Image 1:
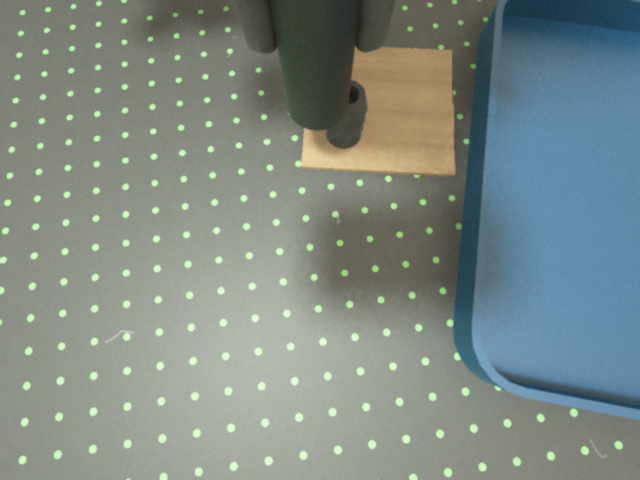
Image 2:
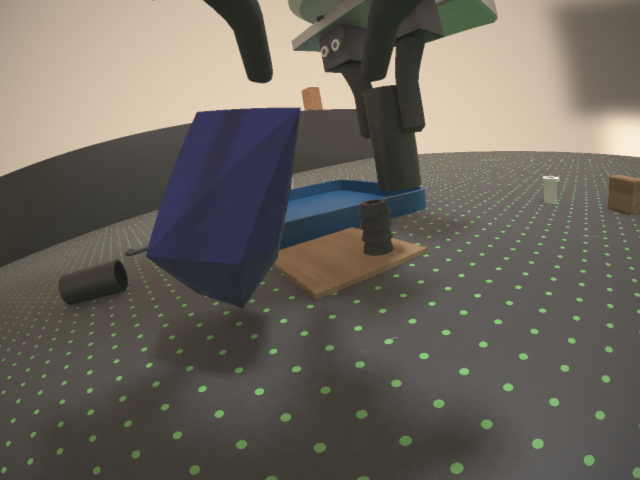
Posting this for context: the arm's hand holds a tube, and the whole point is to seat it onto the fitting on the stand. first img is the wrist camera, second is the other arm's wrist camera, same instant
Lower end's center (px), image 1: [317, 104]
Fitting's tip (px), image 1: [348, 94]
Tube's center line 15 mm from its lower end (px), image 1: [316, 61]
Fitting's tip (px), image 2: [373, 201]
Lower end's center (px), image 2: [400, 186]
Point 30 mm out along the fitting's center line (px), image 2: [362, 126]
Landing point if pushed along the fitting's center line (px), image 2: [401, 199]
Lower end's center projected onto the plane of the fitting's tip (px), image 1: [317, 115]
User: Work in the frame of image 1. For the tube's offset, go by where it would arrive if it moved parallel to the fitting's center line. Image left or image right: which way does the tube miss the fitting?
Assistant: Image left
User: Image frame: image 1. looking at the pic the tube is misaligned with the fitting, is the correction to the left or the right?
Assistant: to the right
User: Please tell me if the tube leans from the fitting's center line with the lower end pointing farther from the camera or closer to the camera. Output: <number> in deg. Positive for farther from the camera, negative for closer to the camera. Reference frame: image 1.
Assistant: -1
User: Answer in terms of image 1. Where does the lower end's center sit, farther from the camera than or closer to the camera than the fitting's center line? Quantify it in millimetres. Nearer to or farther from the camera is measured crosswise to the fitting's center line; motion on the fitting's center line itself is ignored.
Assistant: 8 mm closer
